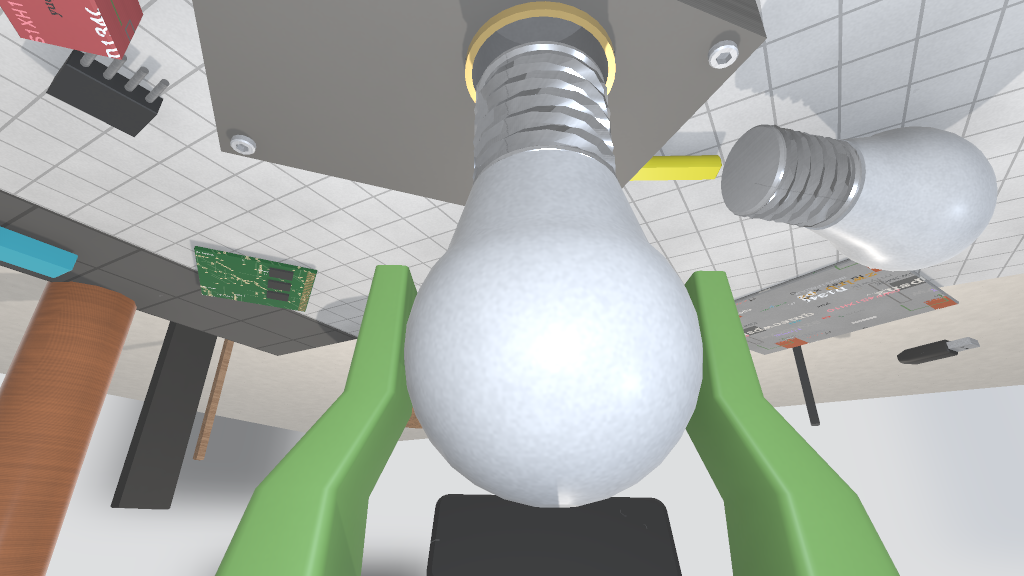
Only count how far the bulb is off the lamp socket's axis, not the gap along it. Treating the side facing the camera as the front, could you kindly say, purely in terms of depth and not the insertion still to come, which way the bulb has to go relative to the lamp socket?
Toward the front
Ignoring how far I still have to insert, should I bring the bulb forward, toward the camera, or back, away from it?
I should bring it forward.
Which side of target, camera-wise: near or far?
Far.
